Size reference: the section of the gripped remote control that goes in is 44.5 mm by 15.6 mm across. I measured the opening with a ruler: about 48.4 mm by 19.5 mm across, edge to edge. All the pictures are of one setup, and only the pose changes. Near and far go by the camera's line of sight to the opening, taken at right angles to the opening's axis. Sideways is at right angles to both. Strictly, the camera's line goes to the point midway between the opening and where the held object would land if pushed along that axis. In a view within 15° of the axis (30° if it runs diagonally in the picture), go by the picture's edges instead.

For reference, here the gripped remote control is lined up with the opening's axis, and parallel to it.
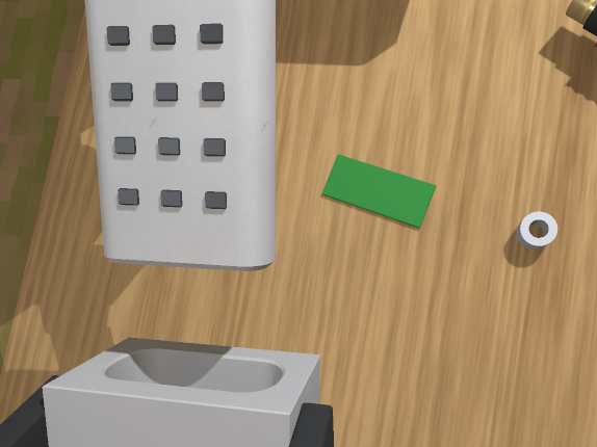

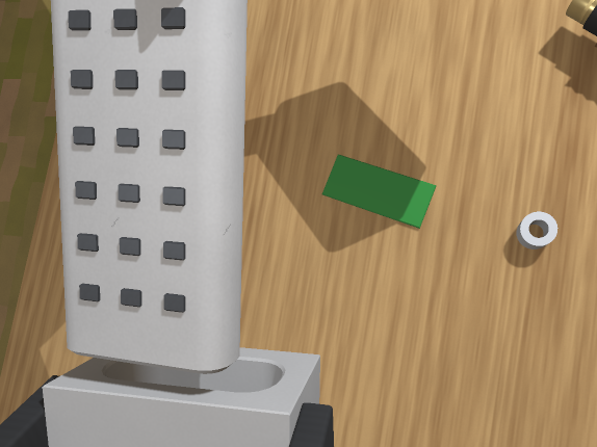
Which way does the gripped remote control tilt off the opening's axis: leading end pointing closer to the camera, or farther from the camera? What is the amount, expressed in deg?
1 degree closer

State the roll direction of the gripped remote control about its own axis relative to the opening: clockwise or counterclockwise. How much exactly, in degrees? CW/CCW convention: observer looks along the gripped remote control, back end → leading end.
3 degrees clockwise

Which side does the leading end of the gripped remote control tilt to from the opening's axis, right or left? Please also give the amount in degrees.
2 degrees left
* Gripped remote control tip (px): (153, 354)

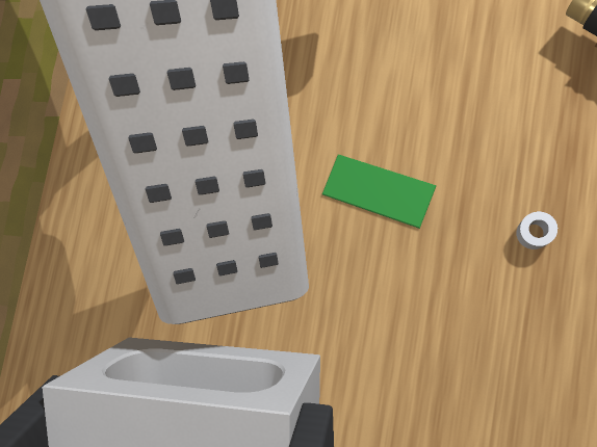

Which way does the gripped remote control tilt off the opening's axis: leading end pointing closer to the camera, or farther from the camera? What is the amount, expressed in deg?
22 degrees farther

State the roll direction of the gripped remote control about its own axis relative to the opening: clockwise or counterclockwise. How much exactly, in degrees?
24 degrees counterclockwise

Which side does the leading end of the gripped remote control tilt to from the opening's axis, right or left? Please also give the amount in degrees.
10 degrees right
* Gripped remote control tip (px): (236, 299)

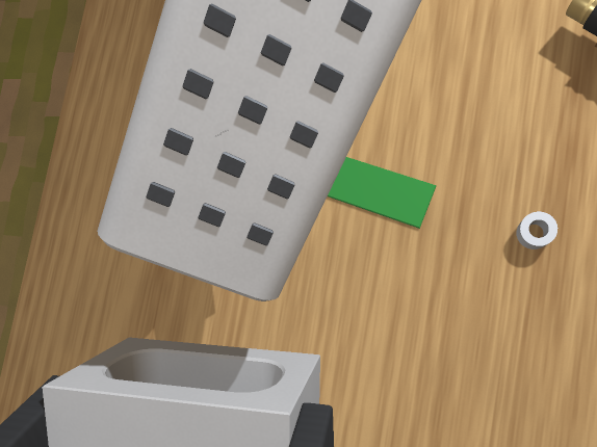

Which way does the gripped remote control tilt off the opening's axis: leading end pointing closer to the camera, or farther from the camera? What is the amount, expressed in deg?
18 degrees farther

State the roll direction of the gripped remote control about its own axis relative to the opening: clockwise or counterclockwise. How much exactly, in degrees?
18 degrees counterclockwise

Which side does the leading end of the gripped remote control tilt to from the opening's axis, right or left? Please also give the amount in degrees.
20 degrees left
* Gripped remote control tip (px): (193, 264)

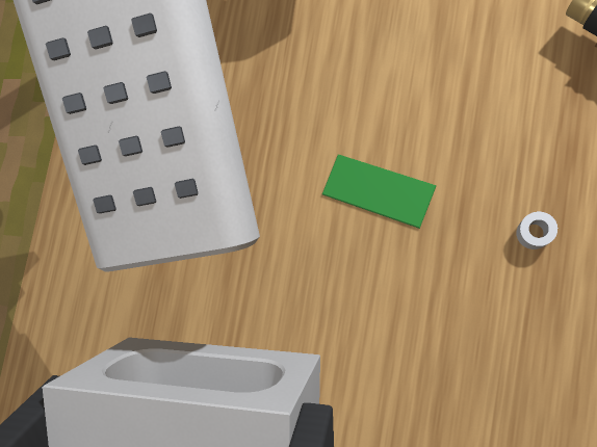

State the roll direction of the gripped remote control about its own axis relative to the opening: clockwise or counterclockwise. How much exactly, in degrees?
0 degrees

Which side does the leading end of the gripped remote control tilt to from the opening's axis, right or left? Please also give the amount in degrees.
12 degrees right
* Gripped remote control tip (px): (179, 256)

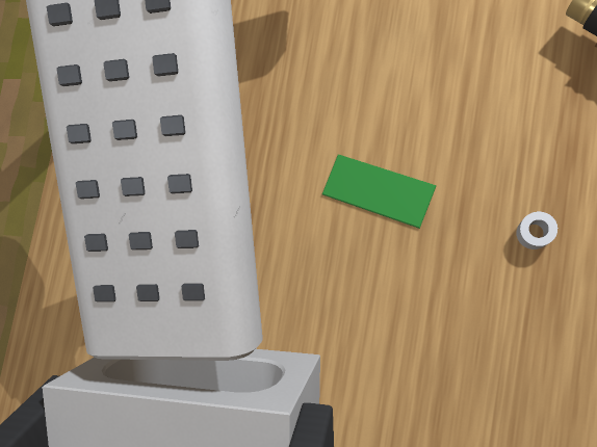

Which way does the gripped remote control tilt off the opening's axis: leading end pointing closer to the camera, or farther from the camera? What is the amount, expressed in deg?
2 degrees closer

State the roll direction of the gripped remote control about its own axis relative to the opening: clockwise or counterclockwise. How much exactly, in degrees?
0 degrees

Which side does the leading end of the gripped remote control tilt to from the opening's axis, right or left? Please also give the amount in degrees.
4 degrees right
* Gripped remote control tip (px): (176, 349)

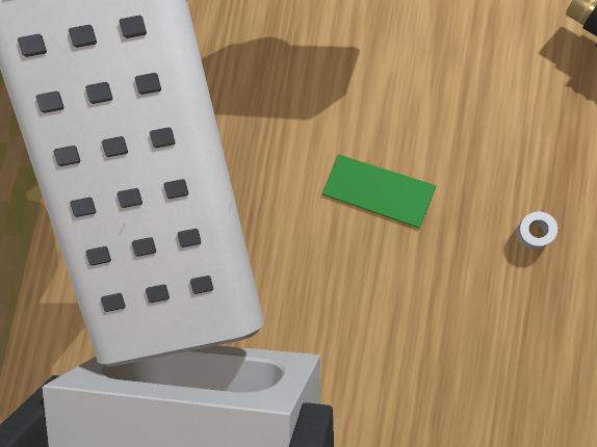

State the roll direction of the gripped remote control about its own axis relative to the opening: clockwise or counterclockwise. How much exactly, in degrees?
13 degrees counterclockwise

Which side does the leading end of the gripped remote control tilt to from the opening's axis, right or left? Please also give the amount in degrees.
12 degrees right
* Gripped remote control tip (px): (184, 344)

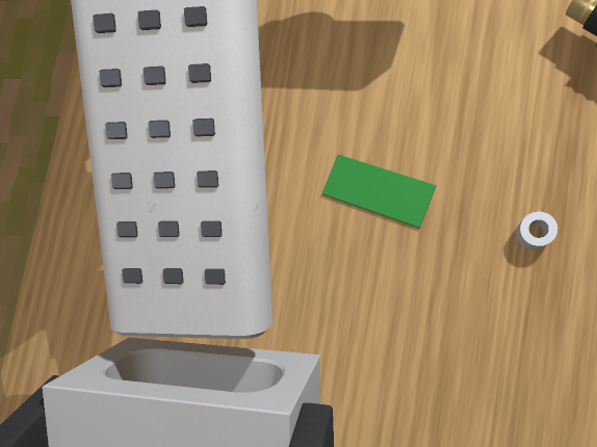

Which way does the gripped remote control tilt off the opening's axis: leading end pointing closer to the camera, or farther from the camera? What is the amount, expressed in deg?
1 degree closer

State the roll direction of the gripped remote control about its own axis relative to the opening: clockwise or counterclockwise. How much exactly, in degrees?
2 degrees counterclockwise

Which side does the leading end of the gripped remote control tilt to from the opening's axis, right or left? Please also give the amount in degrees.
2 degrees right
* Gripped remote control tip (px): (193, 329)
